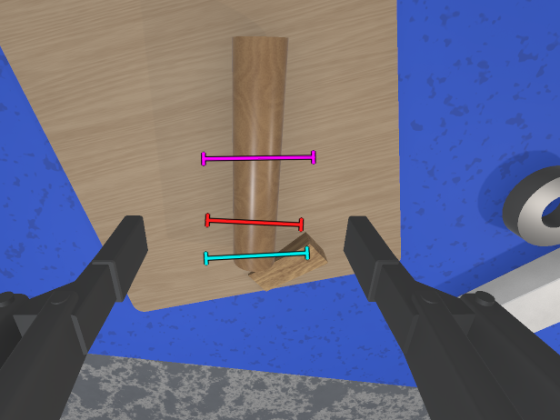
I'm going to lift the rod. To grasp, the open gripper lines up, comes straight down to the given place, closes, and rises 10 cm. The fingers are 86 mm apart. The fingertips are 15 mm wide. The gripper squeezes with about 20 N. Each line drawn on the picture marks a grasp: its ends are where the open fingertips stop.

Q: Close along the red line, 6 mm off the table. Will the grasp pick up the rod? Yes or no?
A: Yes
